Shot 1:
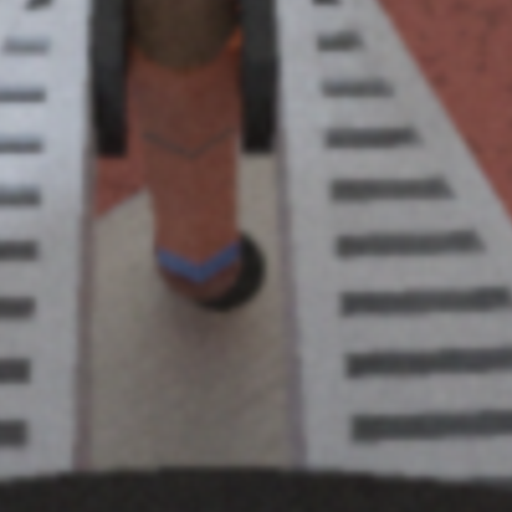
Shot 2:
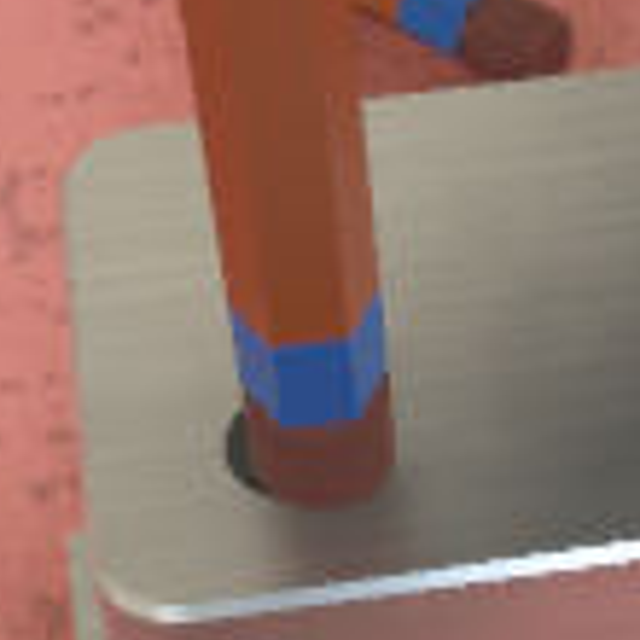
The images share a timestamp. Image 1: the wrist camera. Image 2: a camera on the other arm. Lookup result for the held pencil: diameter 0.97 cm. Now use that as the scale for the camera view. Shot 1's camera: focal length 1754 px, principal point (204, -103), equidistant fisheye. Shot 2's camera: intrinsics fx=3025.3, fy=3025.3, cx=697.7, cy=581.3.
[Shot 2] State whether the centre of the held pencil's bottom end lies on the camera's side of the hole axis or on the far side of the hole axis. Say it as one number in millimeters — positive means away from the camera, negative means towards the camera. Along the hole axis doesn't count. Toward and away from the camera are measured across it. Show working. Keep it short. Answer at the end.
Shot 2: bottom at (326, 463), hole at (298, 442)
Shot 1: bottom at (198, 260), hole at (221, 268)
Let g be the gap along the axis, d the offset away from shot 2's camera, and s the offset to the right in shot 2
s ≈ 1.7 mm
In shot 2 it looks -1.6 mm out along the axis: 0.64 g + 0.77 d = -1.6
In shot 1 it looks 1.0 mm out along the axis: 0.24 g - 0.81 d - 0.54 s = 1.0
Solving: g = 0.3 mm, d = -2.3 mm
=> -2.3
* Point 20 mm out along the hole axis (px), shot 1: (221, 222)
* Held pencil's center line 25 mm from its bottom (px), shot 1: (194, 199)
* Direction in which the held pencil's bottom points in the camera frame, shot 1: [0.01, 0.44, 0.90]
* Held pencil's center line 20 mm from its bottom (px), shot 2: (299, 261)
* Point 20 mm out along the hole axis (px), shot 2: (269, 240)
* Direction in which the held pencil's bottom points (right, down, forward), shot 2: [-0.02, 0.60, 0.80]
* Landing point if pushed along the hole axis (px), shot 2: (326, 464)
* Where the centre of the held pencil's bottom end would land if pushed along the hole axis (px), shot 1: (198, 261)
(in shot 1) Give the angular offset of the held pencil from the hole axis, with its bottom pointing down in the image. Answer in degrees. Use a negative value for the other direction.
0
